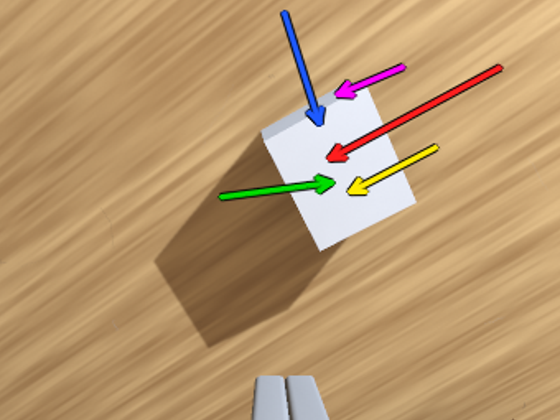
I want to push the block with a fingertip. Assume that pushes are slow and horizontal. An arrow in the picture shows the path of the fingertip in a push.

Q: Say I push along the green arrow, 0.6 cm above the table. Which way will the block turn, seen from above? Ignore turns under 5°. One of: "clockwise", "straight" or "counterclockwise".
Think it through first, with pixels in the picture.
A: The push goes from (221, 196) to (331, 182).
In the picture, it goes mostly right.
The center of mass is at (334, 164). Projected to the push's height, it's at (329, 159).
The push's line passes below the center of mass.
Pushing right, below the center of mass, turns it counterclockwise.
Answer: counterclockwise
